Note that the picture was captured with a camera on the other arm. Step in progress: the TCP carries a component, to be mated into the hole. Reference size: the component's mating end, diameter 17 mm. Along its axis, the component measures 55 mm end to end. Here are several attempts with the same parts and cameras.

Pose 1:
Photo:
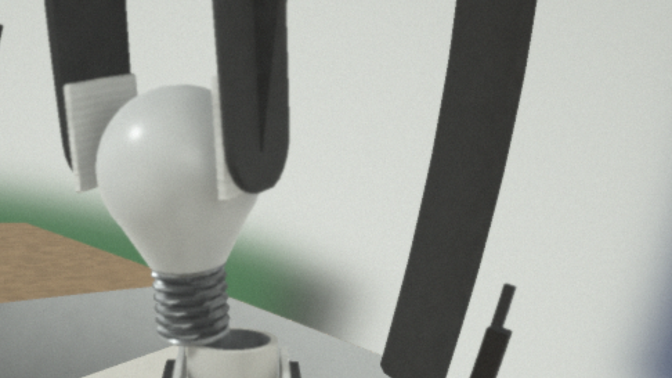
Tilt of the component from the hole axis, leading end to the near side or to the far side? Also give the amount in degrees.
Far side, 7 degrees
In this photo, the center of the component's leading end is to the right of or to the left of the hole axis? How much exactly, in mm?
Left, 8.8 mm
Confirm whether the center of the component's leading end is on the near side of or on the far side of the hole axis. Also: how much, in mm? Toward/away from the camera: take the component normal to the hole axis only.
Far side, 0.9 mm

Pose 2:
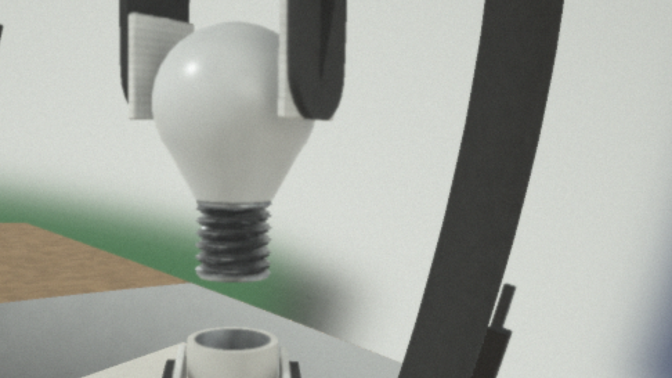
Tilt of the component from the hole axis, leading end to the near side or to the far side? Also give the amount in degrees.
0 degrees
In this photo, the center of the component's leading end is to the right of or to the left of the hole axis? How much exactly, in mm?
0.0 mm
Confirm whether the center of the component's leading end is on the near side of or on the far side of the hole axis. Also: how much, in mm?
0.0 mm

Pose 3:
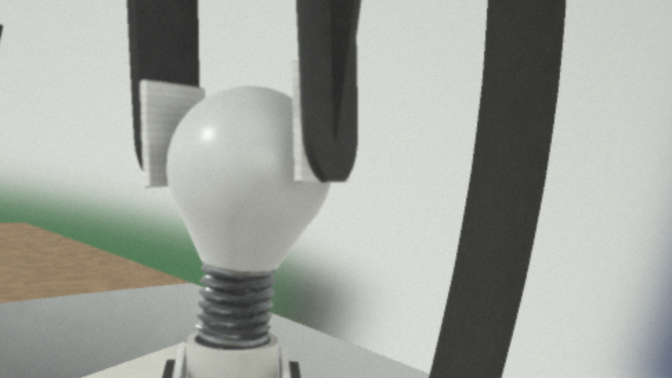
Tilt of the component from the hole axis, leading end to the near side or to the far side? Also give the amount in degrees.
Far side, 2 degrees
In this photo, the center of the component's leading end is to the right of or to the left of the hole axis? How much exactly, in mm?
Left, 0.1 mm
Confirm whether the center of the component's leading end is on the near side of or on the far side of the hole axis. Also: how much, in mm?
Near side, 0.2 mm

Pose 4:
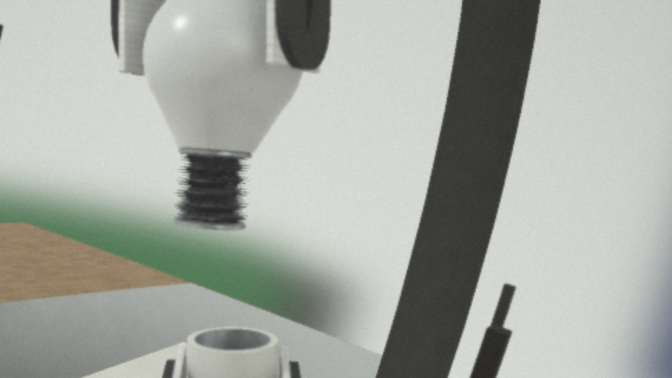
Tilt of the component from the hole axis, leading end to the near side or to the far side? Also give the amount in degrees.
Near side, 2 degrees
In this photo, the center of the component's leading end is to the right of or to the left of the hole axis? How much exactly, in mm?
Left, 5.3 mm
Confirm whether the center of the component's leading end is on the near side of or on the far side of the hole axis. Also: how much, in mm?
Far side, 3.1 mm

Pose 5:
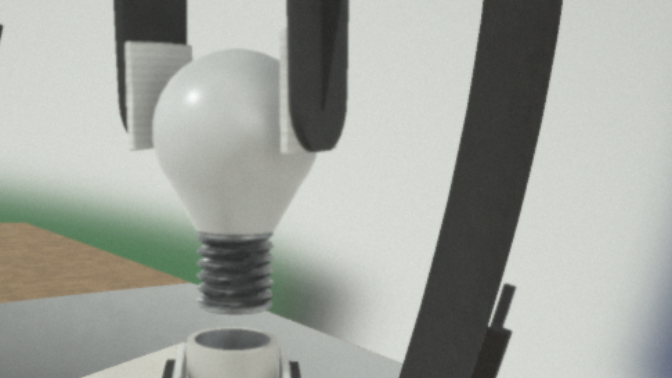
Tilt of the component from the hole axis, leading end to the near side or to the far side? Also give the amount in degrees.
0 degrees
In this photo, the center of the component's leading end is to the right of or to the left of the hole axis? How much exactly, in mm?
Right, 0.4 mm
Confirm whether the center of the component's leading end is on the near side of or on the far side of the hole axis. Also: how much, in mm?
Near side, 3.0 mm

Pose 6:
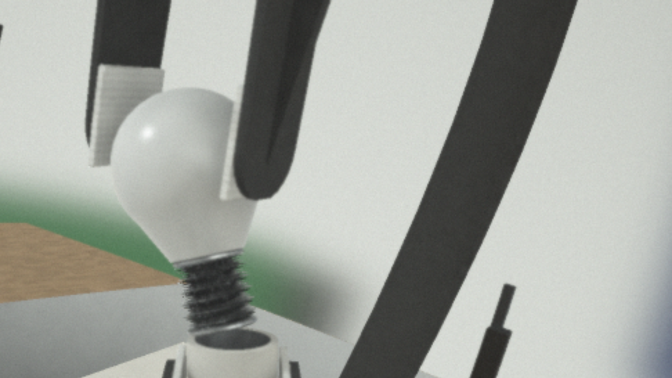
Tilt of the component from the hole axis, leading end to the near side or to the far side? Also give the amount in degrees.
Near side, 9 degrees
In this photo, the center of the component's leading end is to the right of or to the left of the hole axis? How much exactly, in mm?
Left, 2.2 mm
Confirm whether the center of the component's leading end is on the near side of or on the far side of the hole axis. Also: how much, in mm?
Far side, 1.6 mm
